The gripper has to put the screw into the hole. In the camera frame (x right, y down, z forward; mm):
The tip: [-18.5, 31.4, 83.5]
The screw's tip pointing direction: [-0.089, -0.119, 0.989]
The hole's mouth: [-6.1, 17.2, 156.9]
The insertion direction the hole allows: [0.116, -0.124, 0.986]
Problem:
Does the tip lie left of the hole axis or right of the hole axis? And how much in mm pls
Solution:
left, 3.6 mm
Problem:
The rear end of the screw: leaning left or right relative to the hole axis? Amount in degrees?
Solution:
right, 11.7 degrees
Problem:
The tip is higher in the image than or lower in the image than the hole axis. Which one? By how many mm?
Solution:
lower, 5.0 mm
